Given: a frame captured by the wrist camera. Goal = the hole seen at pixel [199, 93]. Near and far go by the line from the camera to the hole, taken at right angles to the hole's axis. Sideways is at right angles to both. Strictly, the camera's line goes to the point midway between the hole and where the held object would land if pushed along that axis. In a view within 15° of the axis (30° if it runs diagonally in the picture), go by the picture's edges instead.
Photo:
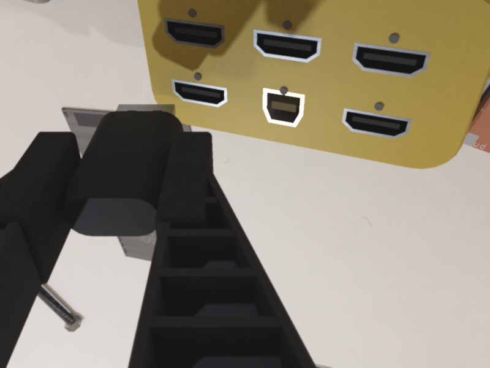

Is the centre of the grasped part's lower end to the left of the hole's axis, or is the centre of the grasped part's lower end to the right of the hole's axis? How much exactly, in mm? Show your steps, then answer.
Tip at (148, 111), hole at (199, 93)
Gap along the axis ≈ 12.1 mm
Pushed straight in, it lands at (168, 88)
Its miss has a component of 27.2 px to the left
Scale that way ≈ 3.78 px/mm
Offset = 27.2 / 3.78 = 7.2 mm
So: Left, 7.2 mm

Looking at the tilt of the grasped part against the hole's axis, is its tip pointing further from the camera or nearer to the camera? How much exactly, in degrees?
Further, 17°

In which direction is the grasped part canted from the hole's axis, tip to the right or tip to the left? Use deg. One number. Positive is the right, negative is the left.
-11

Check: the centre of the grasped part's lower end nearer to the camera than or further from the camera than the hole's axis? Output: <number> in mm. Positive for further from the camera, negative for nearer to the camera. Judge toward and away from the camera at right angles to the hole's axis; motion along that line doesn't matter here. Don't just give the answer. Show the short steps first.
Tip at (148, 111), hole at (199, 93)
Gap along the axis ≈ 12.1 mm
Pushed straight in, it lands at (168, 88)
Its miss has a component of 15.7 px further from the camera
Scale that way ≈ 2.83 px/mm
Offset = 15.7 / 2.83 = 5.5 mm
So: 5.5

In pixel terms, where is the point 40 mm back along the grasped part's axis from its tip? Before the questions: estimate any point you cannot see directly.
(113, 213)

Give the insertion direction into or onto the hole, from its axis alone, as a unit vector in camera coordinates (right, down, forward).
[0.33, -0.63, 0.70]

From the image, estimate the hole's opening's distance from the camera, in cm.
12.5 cm

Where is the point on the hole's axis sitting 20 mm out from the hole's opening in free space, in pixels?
(166, 136)

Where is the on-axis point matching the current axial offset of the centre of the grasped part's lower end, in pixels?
(180, 118)

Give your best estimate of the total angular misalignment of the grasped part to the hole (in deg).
20°
